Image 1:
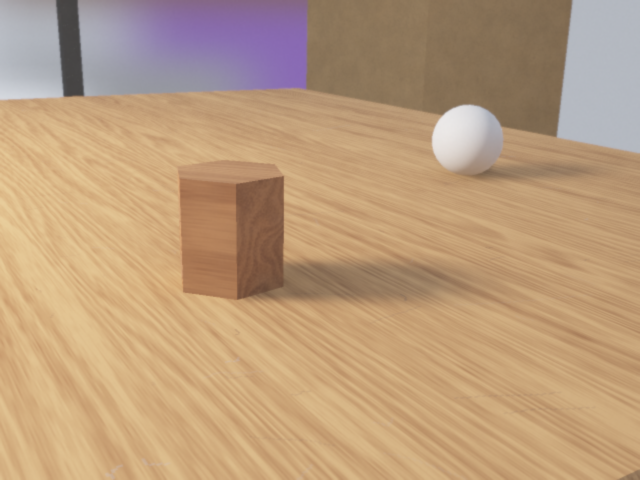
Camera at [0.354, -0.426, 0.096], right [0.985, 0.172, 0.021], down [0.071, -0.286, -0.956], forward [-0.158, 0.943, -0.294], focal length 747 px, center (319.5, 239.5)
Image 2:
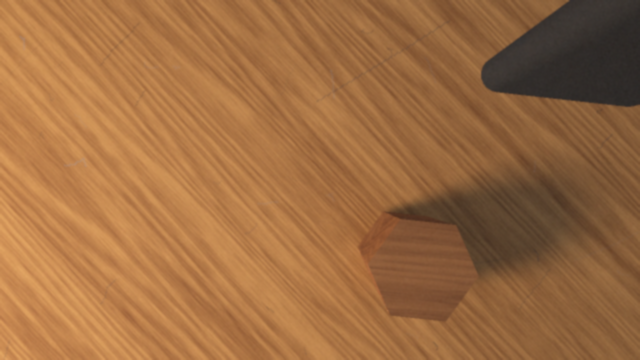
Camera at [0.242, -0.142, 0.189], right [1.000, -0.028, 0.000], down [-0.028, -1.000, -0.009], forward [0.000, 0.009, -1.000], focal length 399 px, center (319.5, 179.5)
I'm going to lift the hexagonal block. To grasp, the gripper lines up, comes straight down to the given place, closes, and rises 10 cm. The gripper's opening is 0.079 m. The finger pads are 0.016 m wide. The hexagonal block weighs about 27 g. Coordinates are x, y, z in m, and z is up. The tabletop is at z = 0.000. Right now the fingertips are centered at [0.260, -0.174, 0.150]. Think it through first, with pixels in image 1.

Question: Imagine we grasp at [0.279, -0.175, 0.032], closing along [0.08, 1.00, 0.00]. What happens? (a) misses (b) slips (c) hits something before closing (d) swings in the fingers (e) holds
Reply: Open fingertips: [183, 224] and [264, 174]
Their height above the table: 0.032 m
Way in: clear.
The fingers overlap it by 0.009 m from their tips.
Width at the pads: 0.036 m
Once gripped, the pads press on it head-on.
Weight: about 27 g
Center of mass: [230, 226], 0.000 m horizontally from the middle of where it's gripped
The pads can hold that.
Answer: e
